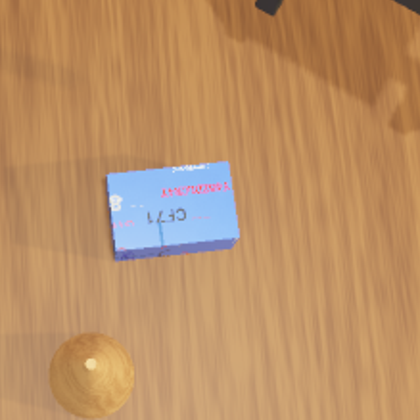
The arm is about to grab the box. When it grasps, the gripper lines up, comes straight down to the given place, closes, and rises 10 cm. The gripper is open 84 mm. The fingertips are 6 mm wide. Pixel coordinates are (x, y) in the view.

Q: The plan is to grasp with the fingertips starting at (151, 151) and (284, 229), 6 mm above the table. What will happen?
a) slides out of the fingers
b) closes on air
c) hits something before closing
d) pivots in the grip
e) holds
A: a
